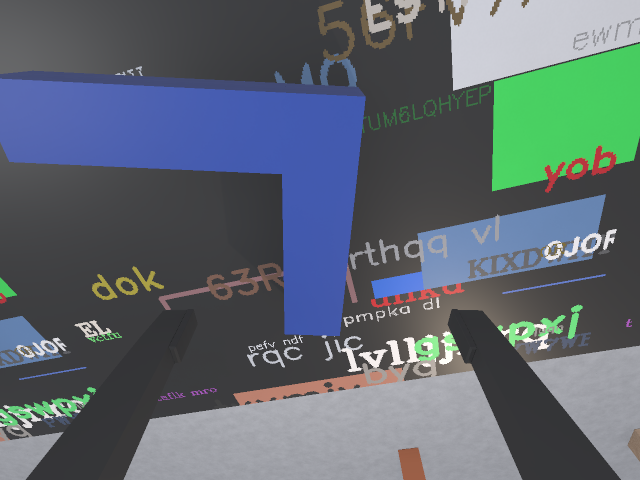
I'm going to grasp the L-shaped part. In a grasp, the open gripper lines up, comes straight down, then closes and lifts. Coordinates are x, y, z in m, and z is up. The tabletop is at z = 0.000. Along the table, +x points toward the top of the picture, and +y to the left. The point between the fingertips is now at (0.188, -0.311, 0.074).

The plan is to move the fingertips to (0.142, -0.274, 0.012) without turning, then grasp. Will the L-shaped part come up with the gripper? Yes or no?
No

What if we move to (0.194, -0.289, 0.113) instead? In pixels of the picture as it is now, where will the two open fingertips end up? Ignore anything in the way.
(16, 435) and (407, 436)

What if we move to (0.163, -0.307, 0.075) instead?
(197, 372) and (422, 372)
